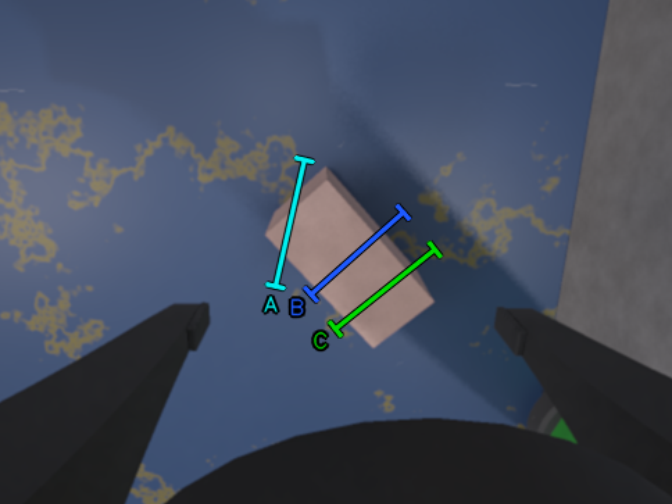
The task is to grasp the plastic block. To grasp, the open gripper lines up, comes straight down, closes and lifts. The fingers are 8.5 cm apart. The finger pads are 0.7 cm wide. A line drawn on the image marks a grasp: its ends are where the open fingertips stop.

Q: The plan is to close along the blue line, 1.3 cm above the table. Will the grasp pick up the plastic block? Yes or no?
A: Yes
